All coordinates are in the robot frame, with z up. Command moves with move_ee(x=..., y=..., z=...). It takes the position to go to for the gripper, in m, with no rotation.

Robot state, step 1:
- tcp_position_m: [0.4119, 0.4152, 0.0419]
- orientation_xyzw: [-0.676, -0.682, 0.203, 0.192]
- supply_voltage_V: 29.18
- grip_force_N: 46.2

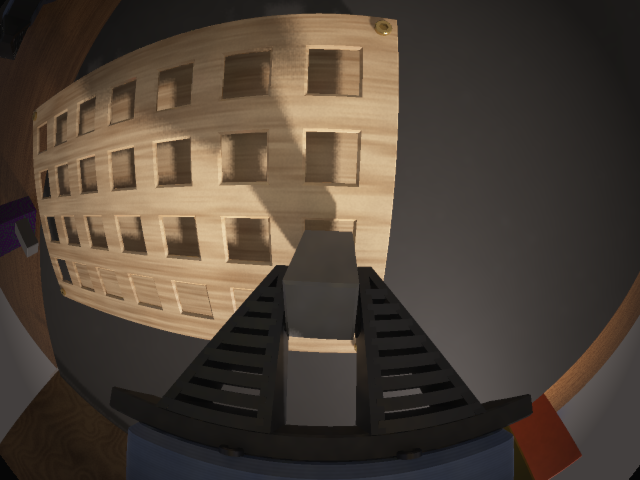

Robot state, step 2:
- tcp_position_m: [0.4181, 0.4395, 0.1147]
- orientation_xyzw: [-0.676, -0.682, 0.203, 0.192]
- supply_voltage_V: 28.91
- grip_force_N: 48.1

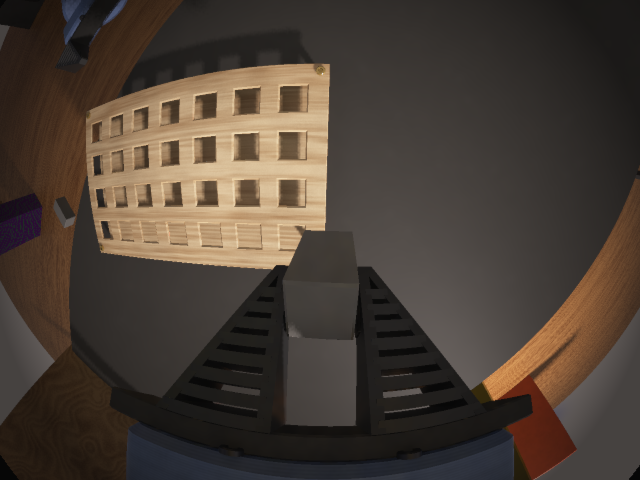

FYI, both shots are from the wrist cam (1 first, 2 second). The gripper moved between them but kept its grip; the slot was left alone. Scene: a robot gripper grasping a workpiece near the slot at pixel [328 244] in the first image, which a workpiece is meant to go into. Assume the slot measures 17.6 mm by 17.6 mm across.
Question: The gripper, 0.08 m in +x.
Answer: move_ee(x=0.4981, y=0.4395, z=0.1147)
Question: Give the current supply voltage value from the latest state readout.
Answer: 28.91 V
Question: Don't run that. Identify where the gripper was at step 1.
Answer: [0.4119, 0.4152, 0.0419]
